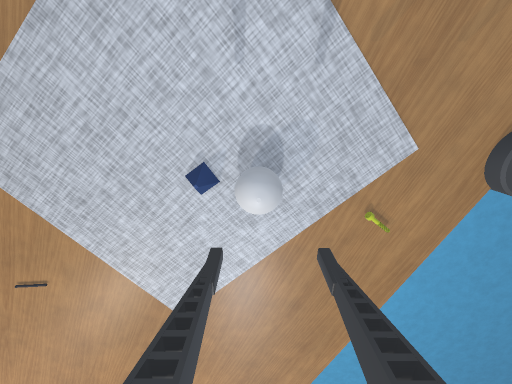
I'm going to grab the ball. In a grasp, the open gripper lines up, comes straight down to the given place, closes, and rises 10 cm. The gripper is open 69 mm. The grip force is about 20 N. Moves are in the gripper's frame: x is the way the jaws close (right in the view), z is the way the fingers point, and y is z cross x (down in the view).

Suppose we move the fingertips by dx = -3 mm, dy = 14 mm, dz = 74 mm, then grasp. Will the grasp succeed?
No.

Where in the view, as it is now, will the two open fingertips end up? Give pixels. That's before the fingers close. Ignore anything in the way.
[231, 220] and [294, 221]

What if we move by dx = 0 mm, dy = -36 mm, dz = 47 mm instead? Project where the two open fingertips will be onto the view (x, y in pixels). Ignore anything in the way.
[229, 185] and [307, 185]

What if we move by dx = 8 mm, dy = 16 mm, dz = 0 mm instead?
[234, 270] and [325, 270]

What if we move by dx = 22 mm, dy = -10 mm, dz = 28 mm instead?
[253, 222] and [335, 222]

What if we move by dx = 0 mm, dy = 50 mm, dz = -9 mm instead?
[224, 314] and [313, 314]
